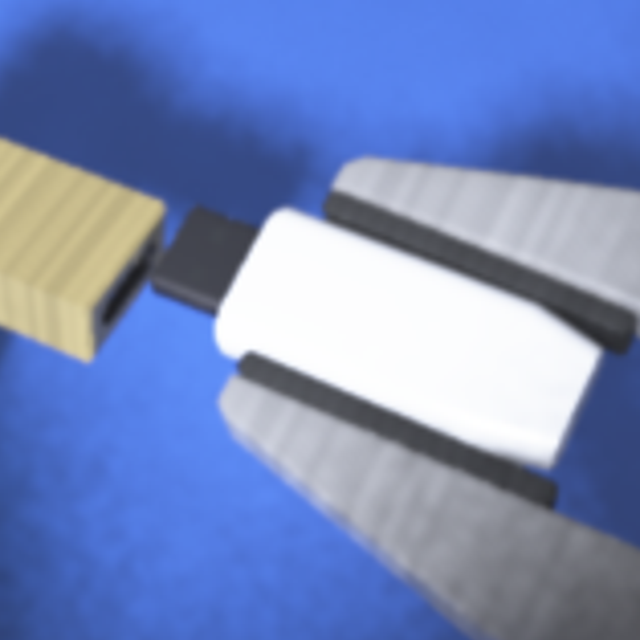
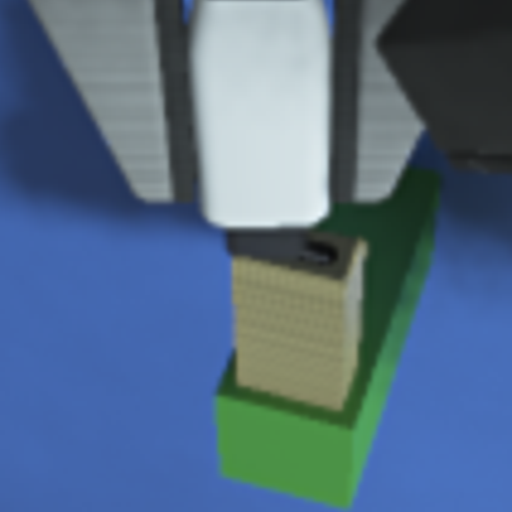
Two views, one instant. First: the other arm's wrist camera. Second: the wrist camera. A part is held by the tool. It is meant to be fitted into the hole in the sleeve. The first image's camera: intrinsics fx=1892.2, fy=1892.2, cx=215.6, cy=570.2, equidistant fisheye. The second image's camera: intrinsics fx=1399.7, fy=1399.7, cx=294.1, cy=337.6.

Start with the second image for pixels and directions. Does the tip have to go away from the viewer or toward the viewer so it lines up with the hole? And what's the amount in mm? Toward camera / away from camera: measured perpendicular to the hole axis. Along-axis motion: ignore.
2.7 mm away
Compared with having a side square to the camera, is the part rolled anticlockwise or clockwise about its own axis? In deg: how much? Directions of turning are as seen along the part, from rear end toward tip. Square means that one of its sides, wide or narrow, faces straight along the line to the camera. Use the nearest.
2.3 deg clockwise
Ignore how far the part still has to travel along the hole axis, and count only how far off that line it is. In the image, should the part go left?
No
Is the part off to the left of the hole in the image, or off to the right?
It's off to the left.
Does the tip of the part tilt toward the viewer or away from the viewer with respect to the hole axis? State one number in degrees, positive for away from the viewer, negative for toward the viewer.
1.6
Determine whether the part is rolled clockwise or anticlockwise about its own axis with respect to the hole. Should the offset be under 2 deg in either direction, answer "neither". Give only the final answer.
Anticlockwise
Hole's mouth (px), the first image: [129, 283]
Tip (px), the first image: [173, 247]
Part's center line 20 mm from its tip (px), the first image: [401, 337]
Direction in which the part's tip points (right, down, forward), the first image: [-0.88, -0.39, 0.27]
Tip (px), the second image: [266, 250]
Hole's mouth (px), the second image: [297, 248]
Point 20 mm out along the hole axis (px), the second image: [298, 107]
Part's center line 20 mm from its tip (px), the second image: [260, 109]
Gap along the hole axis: 2.7 mm
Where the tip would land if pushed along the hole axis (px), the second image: [266, 267]
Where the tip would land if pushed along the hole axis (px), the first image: [143, 235]
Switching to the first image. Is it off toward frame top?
Yes
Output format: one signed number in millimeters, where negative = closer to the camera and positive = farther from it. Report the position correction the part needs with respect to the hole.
1.5
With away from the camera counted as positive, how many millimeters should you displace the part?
1.5 mm
